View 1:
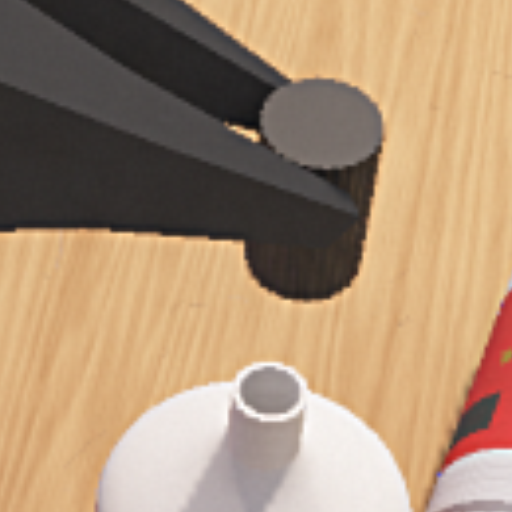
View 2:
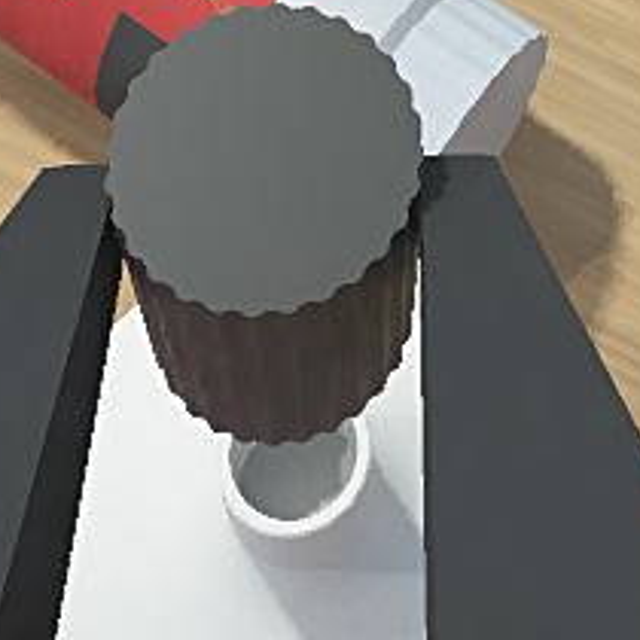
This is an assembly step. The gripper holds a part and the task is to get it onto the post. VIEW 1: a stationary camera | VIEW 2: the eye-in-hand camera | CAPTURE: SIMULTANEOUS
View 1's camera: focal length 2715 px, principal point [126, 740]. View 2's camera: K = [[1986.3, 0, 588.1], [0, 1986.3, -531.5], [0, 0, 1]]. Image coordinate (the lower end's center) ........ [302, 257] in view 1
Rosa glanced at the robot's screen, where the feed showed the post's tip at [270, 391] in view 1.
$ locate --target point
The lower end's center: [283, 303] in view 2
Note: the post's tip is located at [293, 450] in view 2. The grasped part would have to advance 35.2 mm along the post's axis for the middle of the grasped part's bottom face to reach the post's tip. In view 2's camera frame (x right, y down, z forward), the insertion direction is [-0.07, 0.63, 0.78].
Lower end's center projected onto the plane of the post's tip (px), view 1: [282, 390]
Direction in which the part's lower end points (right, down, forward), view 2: [-0.08, 0.63, 0.77]
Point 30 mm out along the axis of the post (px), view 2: [277, 354]
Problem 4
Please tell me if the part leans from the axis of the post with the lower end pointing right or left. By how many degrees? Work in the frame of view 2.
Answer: Left, 1°
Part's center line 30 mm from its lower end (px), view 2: [267, 160]
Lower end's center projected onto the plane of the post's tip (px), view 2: [301, 422]
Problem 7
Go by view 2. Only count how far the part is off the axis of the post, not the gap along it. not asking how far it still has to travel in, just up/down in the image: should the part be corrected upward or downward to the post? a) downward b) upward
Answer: a
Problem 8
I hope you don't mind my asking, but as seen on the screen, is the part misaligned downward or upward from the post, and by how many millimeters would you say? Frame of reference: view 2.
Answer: Upward, 2.2 mm
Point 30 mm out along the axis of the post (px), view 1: [285, 278]
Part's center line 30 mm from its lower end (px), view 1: [321, 129]
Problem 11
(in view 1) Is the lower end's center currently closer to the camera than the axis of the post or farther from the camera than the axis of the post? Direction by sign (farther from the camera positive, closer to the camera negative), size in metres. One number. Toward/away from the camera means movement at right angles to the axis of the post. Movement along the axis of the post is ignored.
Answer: 0.0004
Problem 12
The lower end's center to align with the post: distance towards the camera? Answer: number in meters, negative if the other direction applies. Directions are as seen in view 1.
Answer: 0.0004
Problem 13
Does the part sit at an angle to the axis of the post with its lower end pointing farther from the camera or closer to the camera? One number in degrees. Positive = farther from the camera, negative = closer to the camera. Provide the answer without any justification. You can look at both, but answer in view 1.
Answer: 1
